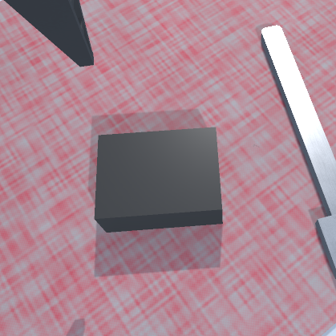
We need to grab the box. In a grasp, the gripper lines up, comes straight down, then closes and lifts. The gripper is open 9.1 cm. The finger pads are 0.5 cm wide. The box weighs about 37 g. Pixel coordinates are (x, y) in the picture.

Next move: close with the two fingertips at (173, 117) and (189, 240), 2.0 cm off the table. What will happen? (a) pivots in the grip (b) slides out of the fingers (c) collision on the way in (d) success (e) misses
d
